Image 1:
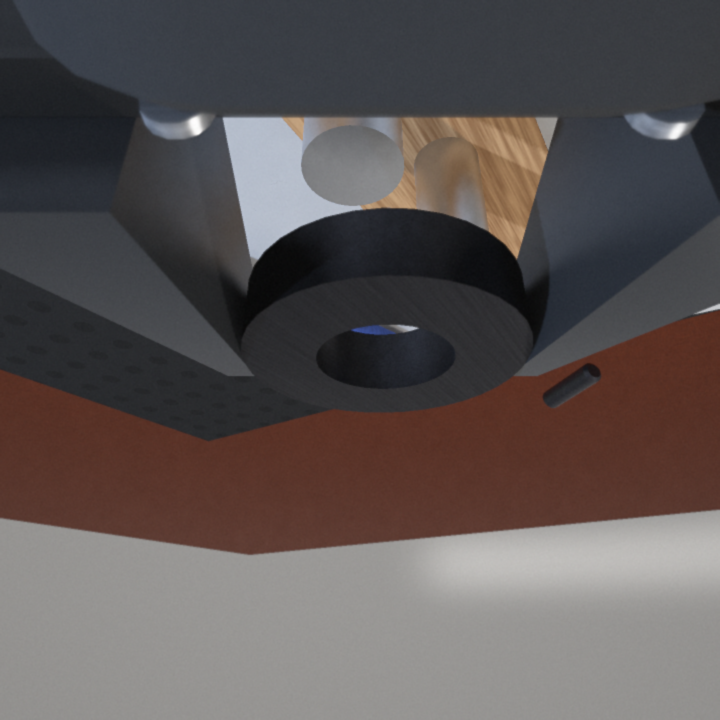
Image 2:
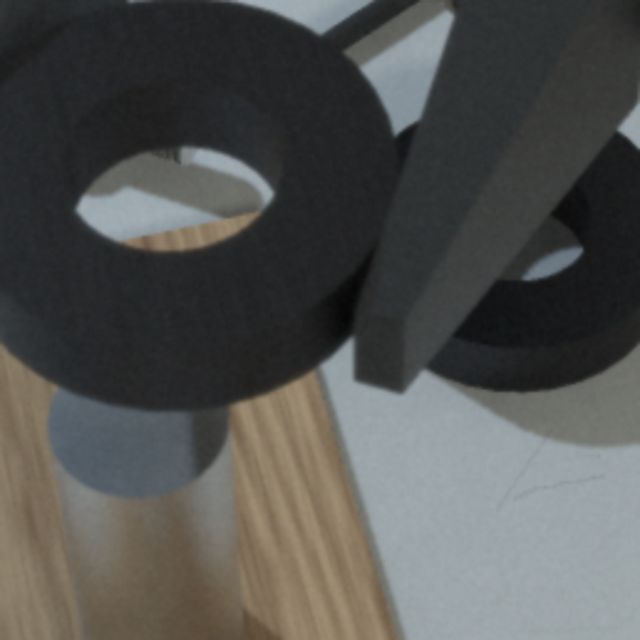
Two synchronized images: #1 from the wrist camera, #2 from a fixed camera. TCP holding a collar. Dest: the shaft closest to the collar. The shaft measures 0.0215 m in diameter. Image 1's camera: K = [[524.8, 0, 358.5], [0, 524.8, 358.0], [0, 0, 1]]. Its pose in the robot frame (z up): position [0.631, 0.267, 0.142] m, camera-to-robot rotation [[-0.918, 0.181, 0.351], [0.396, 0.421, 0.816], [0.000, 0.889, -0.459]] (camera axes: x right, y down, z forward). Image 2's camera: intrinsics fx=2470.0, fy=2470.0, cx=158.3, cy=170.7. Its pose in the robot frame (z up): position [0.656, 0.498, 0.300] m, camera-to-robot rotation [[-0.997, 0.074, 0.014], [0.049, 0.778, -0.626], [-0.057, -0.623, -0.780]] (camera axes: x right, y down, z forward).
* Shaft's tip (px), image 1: (352, 169)
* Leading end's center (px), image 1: (383, 301)
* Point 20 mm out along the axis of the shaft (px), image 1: (352, 244)
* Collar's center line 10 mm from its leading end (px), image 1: (385, 352)
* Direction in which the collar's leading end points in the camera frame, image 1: [0.00, -0.89, 0.46]
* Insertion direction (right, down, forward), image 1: [0.00, -0.89, 0.46]
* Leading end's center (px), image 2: (177, 230)
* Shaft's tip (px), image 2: (138, 419)
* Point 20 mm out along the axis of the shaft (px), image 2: (127, 321)
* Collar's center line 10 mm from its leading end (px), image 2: (172, 171)
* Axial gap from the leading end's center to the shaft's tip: 35.1 mm
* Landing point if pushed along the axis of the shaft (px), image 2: (192, 411)
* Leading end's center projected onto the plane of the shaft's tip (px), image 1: (380, 157)

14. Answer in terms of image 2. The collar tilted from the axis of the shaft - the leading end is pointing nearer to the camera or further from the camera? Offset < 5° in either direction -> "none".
none
